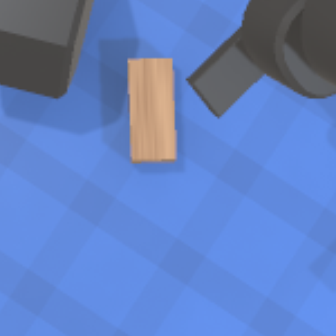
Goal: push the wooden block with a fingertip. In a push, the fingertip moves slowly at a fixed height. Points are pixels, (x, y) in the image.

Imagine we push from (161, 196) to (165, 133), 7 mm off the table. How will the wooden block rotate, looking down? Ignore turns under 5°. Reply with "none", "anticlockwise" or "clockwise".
anticlockwise
